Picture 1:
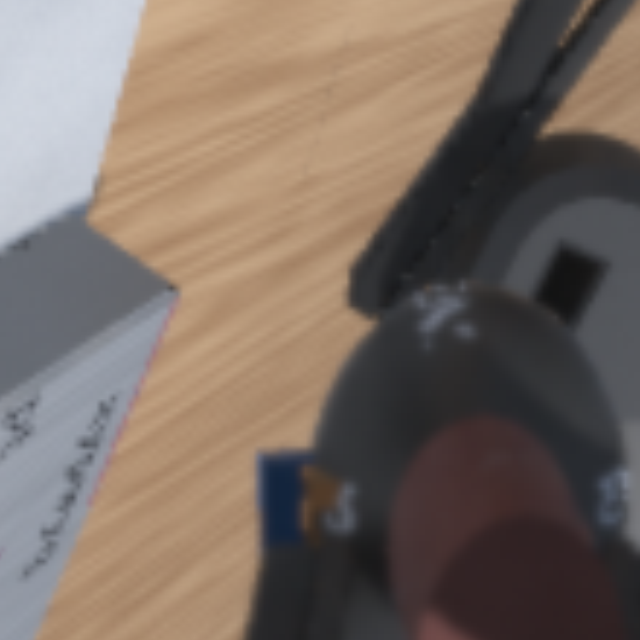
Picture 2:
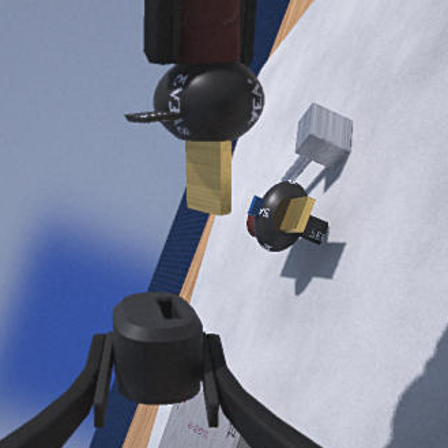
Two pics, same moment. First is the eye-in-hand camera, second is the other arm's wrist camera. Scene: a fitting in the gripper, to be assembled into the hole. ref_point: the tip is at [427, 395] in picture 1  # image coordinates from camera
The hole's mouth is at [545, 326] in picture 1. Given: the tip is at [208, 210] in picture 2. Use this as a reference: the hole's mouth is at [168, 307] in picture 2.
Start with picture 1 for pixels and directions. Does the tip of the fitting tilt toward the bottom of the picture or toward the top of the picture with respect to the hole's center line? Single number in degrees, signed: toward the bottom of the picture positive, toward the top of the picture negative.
-1
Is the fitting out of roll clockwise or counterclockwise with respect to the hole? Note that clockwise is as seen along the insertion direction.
counterclockwise
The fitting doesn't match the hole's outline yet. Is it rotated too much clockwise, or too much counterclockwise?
It's rotated too much counterclockwise.
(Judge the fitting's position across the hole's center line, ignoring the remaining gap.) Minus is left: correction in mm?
9.4 mm
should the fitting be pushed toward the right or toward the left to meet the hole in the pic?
toward the right
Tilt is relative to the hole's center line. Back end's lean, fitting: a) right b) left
a
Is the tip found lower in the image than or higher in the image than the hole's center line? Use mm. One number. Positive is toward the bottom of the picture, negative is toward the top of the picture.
-0.7
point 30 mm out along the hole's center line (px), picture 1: [594, 449]
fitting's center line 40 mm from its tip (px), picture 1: [511, 629]
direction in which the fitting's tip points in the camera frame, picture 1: [-0.14, -0.31, 0.94]
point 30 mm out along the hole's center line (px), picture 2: [170, 162]
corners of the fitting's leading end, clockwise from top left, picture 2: [188, 207], [197, 205], [230, 214], [220, 216]
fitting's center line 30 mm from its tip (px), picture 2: [206, 51]
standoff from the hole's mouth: 19.5 mm
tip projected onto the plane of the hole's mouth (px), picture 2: [205, 299]
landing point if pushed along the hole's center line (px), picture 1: [412, 320]
